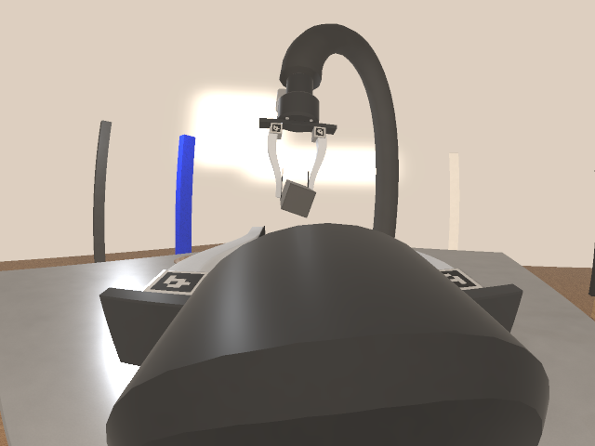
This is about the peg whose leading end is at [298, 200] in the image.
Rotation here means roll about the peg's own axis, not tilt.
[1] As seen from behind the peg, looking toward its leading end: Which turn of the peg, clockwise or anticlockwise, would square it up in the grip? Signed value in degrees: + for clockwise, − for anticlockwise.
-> 15
